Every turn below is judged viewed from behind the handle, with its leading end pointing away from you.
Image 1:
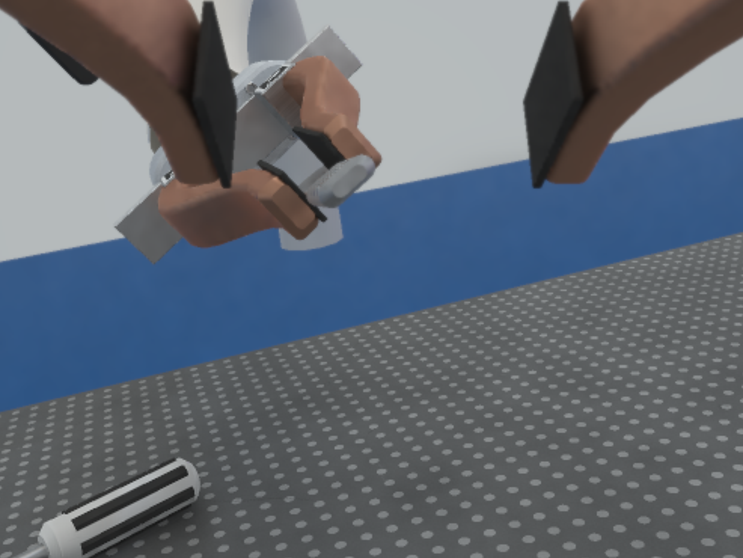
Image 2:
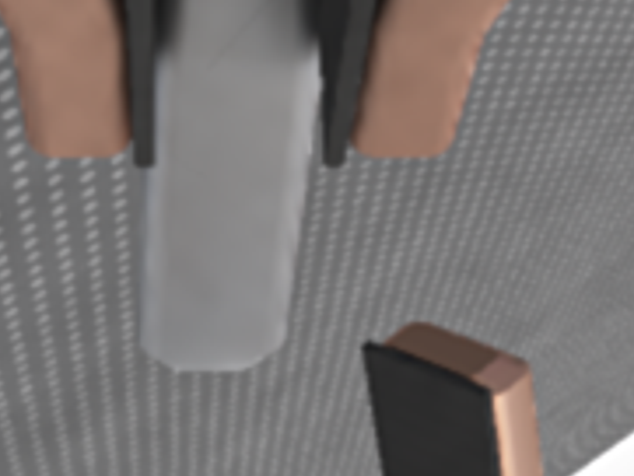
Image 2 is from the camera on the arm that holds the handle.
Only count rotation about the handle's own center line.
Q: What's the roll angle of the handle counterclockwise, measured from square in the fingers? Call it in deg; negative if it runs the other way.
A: 3
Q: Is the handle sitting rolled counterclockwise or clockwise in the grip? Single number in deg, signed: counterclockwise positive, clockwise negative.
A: 3
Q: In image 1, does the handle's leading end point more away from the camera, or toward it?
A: Toward
